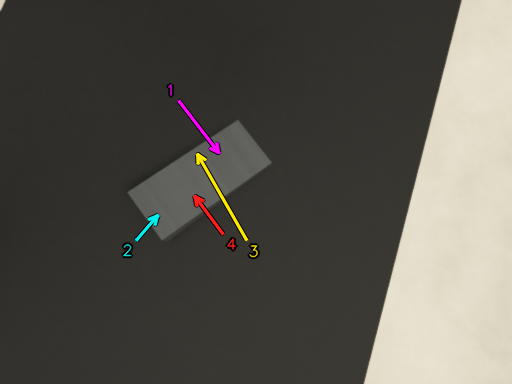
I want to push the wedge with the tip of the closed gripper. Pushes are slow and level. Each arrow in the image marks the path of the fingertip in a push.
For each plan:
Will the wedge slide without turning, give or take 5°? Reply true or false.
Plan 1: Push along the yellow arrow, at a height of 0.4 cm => false
